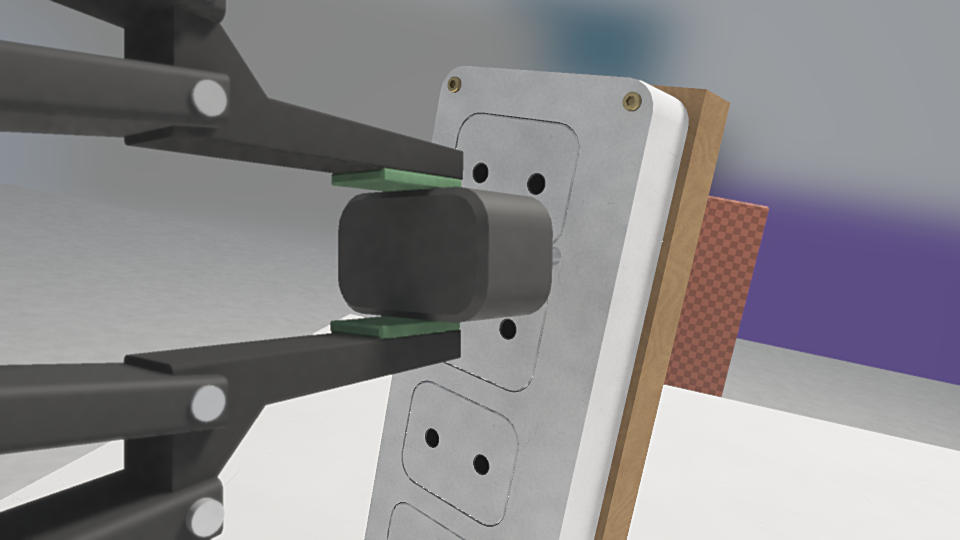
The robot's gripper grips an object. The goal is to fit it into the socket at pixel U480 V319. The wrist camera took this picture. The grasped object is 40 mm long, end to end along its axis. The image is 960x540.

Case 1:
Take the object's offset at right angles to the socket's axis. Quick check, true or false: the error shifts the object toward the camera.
True
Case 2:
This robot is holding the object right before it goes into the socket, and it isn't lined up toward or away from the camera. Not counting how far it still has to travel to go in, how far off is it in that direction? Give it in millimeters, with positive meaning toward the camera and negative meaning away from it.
+23.8 mm
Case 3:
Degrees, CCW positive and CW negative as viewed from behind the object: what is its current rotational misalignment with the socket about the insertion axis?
12.4°
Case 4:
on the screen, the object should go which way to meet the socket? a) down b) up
a
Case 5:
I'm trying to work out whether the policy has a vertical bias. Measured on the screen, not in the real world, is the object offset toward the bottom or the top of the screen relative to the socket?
Top
